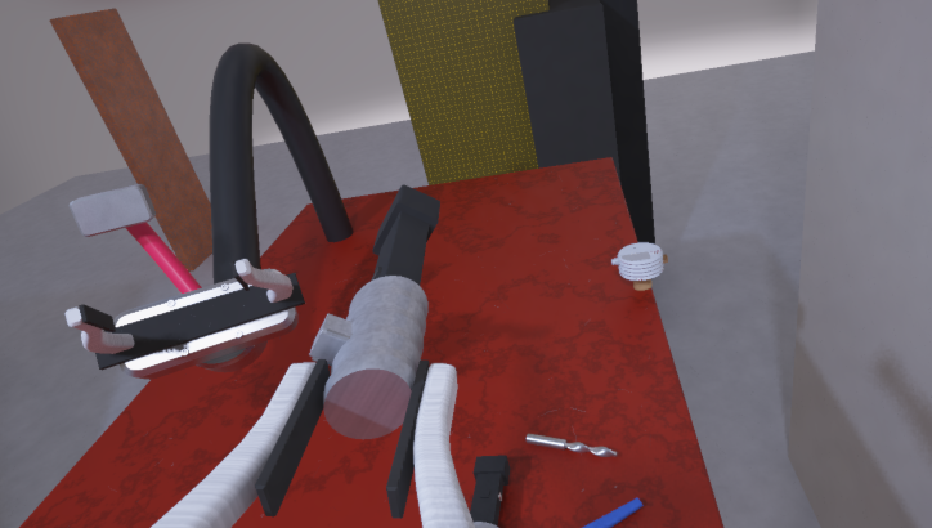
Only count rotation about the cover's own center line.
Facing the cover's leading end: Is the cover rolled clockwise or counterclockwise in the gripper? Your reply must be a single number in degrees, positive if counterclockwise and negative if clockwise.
31
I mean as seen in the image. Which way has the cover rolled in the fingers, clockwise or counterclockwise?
clockwise
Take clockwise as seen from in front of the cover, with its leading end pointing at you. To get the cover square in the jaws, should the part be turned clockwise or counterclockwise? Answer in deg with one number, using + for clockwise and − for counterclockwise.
31
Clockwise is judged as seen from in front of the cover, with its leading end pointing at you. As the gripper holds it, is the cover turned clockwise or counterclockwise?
counterclockwise
